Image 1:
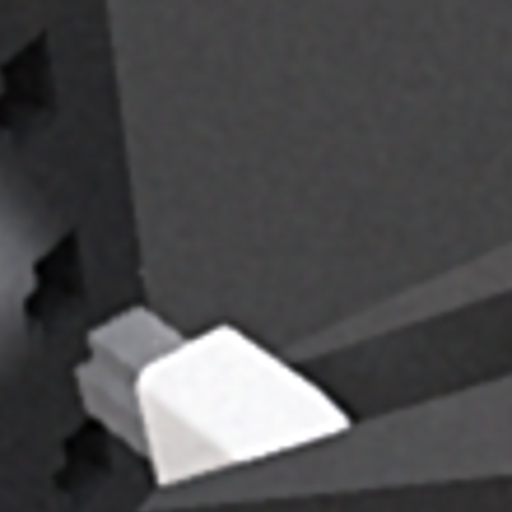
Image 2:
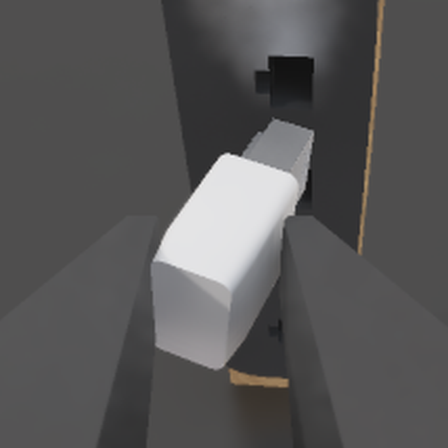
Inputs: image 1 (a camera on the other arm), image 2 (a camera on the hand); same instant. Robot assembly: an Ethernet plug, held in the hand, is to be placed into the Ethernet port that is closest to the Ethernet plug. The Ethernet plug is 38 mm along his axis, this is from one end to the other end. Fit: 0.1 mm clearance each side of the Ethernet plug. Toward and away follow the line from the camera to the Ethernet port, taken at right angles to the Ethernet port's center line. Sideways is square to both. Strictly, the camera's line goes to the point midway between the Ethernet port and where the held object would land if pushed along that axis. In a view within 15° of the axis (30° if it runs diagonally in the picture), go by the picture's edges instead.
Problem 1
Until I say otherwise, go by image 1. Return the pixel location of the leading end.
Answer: x=124, y=365
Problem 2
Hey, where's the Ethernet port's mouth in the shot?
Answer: x=60, y=285
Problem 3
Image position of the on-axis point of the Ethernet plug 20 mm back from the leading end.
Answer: x=224, y=442
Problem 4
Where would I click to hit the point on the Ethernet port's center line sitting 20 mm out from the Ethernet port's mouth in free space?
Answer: x=207, y=364
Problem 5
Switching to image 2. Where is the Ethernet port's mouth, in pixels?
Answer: x=291, y=83
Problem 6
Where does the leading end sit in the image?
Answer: x=290, y=153
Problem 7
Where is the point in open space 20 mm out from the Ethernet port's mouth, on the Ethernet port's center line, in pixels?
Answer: x=281, y=186
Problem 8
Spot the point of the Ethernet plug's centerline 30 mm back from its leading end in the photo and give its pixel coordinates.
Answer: x=212, y=278
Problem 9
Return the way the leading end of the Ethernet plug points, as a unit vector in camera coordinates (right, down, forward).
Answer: [0.40, -0.57, 0.72]
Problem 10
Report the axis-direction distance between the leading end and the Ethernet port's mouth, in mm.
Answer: 8 mm
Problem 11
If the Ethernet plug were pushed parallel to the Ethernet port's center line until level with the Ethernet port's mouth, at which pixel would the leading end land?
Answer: x=293, y=117
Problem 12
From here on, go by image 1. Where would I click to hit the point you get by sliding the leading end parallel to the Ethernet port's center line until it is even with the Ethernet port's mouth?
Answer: x=70, y=336
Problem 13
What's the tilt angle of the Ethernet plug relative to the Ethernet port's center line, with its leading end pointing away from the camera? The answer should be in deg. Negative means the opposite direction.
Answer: 21
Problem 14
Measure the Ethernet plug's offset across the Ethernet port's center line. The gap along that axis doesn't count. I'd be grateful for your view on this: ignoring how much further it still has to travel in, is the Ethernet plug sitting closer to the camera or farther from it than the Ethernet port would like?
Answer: farther
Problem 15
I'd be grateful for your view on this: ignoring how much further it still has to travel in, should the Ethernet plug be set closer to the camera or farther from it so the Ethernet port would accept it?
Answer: closer
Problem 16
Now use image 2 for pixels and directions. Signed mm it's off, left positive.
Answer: -1 mm
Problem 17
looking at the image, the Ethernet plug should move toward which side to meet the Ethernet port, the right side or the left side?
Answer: the left side
